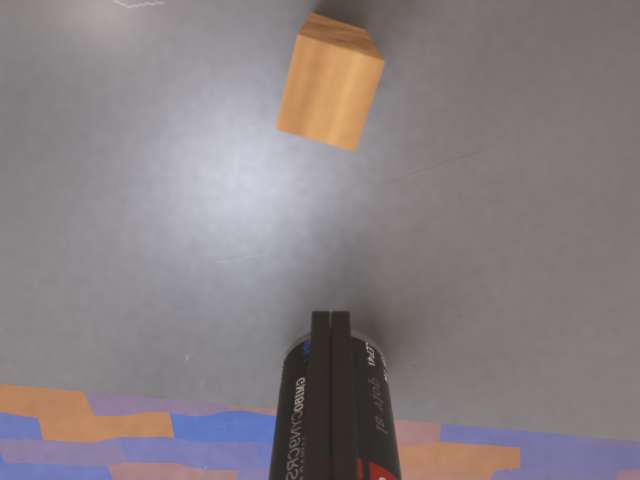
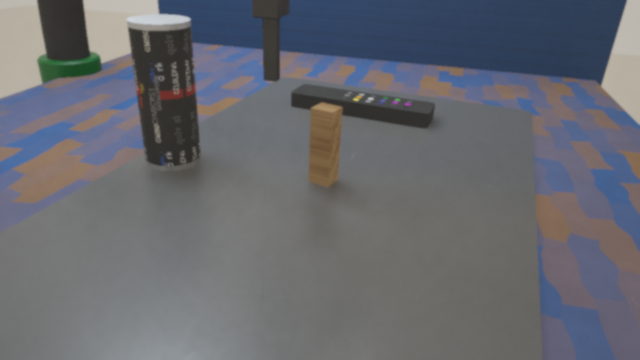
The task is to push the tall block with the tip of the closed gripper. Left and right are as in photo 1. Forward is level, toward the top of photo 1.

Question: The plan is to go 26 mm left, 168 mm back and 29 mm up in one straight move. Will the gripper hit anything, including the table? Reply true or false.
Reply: true
